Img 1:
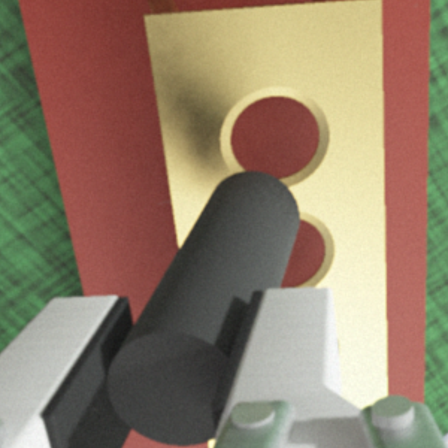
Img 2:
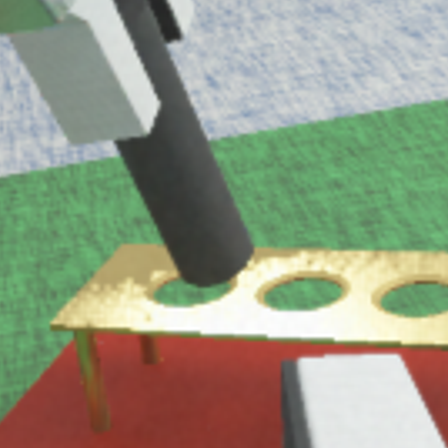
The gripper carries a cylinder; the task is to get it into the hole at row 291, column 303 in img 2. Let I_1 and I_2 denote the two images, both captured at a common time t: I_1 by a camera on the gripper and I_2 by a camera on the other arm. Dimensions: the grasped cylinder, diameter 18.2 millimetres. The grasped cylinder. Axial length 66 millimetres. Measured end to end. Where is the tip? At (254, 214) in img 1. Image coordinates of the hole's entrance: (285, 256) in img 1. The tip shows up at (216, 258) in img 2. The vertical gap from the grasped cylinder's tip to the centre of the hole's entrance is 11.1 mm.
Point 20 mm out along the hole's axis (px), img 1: (307, 303)
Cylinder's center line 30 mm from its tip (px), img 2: (169, 157)
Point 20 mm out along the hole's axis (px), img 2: (294, 210)
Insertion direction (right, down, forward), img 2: [0.11, 0.87, 0.48]
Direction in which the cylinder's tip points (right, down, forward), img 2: [0.32, 0.65, 0.68]
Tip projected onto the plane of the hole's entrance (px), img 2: (221, 302)
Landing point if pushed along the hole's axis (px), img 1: (243, 190)
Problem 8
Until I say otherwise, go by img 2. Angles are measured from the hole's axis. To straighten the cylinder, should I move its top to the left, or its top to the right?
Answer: Top to the right
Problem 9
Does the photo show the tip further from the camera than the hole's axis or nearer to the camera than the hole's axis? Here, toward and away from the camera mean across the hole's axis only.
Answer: Nearer
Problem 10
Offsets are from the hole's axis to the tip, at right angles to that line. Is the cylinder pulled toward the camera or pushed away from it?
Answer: pulled
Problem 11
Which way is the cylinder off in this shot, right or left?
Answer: It's off to the left.
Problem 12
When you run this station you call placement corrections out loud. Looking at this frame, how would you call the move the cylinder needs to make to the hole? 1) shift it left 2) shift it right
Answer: 2
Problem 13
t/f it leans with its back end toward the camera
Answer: true
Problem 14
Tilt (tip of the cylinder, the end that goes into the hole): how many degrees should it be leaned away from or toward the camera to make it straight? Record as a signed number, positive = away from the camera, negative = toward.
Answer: -16°
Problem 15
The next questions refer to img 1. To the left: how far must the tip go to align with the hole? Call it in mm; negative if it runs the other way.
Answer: -2.3
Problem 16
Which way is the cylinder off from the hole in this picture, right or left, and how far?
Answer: Left, 2.3 mm
